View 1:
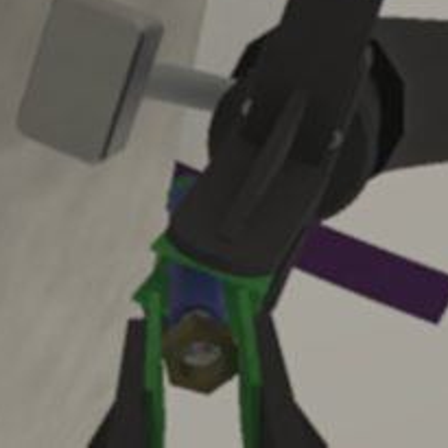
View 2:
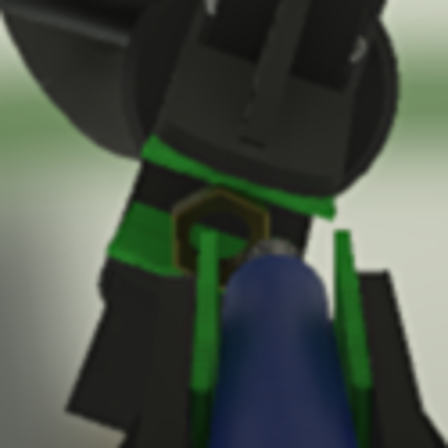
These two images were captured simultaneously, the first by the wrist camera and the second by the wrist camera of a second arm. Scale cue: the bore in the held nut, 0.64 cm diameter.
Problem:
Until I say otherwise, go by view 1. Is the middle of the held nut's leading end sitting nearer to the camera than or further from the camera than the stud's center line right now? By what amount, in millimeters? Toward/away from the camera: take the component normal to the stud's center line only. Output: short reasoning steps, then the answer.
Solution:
View 1: leading end at (199, 345), stud at (200, 369)
View 2: leading end at (221, 240), stud at (274, 265)
Let g be the gap along the axis, d the offset away from view 1's camera, and s the offset to the right in view 1
s ≈ 0.0 mm
In view 1 it looks -3.4 mm out along the axis: 0.53 g + 0.85 d = -3.4
In view 2 it looks -5.2 mm across the axis (right is positive): 0.91 d - 0.41 s = -5.2
Solving: g = 2.7 mm, d = -5.7 mm
Answer: 5.7 mm nearer
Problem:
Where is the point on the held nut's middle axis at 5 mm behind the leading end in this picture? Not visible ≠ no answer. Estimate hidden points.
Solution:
(201, 362)
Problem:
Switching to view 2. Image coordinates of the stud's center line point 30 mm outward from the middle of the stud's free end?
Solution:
(271, 206)
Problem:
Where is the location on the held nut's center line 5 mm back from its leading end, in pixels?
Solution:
(219, 230)
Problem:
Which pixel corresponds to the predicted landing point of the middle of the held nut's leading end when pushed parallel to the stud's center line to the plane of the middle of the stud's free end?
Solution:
(220, 246)
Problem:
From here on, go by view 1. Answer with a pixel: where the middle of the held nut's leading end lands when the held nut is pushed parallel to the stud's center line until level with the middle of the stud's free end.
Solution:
(198, 336)
